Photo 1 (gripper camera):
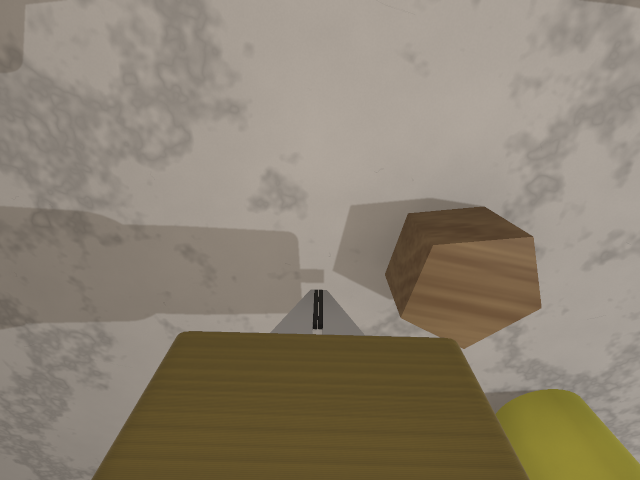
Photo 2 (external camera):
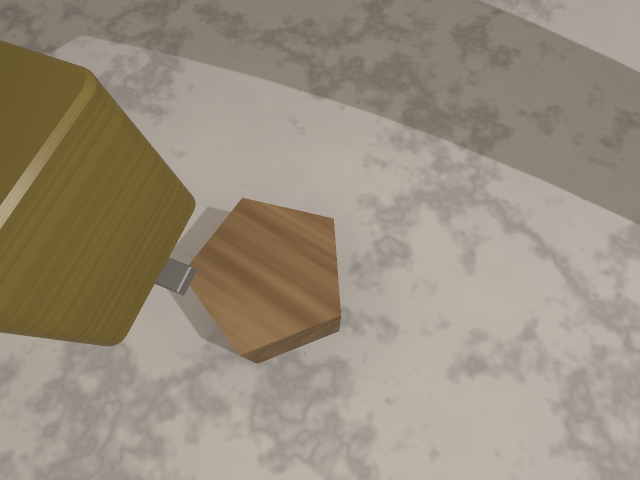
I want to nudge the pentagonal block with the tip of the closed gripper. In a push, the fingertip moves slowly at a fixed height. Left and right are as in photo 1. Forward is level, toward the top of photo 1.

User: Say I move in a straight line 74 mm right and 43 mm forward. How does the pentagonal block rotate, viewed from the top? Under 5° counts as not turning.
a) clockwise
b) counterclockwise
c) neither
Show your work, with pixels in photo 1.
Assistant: The push goes from [318, 292] to [468, 221].
In photo 1, it goes mostly right.
The center of mass is at [455, 272]. Projected to the push's height, it's at [452, 269].
The push's line passes above the center of mass.
Pushing right, above the center of mass, turns it clockwise.
Answer: a
